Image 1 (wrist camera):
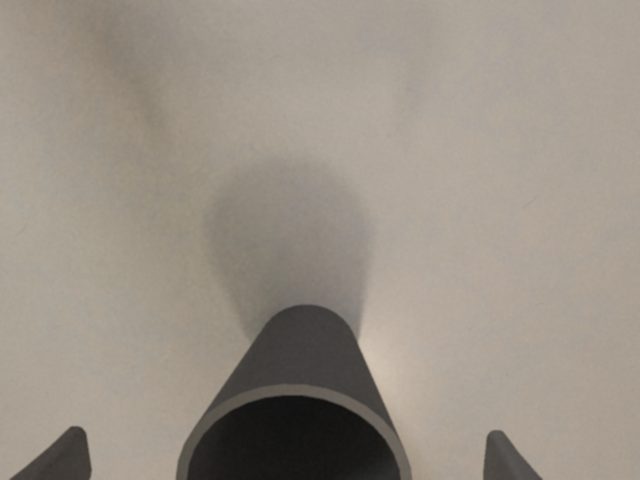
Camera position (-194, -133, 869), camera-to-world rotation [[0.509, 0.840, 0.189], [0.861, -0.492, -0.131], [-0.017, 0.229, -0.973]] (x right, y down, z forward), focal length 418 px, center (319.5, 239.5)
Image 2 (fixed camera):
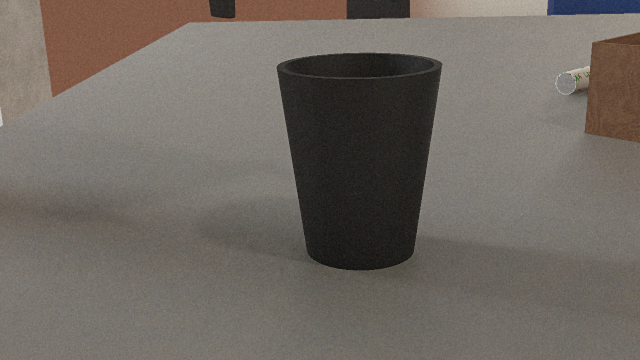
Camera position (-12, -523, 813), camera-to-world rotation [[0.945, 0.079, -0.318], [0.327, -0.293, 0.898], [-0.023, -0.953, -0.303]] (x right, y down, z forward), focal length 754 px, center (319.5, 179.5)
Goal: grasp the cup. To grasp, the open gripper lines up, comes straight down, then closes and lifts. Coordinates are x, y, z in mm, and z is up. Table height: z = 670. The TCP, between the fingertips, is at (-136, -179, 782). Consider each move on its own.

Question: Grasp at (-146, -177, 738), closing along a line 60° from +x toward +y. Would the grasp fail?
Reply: Yes

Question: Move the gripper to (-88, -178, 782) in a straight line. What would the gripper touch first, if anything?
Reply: Nothing

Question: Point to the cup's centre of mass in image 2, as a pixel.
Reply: (359, 164)

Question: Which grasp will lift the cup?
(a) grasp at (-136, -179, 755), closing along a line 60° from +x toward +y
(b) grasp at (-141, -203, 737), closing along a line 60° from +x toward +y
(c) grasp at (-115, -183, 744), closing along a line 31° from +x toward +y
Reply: (c)

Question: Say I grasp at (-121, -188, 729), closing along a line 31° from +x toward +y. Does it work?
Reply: Yes.

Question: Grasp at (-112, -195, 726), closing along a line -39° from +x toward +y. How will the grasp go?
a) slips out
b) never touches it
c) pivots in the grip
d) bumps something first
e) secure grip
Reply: e

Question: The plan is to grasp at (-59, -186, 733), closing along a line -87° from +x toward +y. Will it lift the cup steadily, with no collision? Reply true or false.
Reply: false

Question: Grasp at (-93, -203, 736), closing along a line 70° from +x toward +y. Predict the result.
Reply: It's held firmly, and lifts cleanly.

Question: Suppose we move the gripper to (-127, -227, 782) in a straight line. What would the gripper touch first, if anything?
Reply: Nothing

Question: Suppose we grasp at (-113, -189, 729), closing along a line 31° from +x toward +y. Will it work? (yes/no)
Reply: yes
